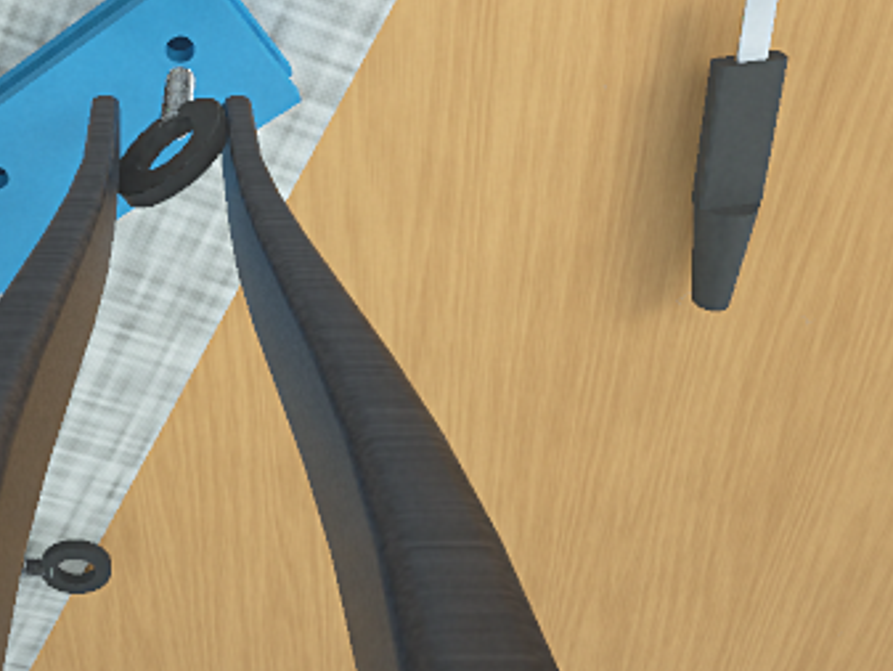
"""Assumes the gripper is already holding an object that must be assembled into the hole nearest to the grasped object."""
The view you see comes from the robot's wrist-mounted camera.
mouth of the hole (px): (180, 49)
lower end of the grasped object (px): (180, 78)
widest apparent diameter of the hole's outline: 30 px
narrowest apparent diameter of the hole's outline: 27 px
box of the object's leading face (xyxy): [166, 66, 194, 90]
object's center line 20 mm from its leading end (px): (172, 141)
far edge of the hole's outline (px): (180, 63)
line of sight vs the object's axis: 29 deg
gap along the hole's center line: 8.6 mm
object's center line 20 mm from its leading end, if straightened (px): (183, 137)
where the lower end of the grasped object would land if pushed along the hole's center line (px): (179, 57)
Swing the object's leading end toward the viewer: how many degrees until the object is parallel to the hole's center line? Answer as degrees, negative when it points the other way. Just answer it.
-2
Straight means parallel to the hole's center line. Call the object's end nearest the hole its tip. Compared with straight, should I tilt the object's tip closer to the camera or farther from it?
Farther from the camera.
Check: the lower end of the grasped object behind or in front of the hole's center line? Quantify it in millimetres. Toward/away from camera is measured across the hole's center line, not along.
1.6 mm behind
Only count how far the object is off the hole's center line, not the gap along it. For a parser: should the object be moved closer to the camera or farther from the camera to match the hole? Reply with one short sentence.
It should be moved closer to the camera.
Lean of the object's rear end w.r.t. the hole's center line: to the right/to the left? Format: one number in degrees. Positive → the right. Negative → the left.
-5
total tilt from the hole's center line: 5 deg
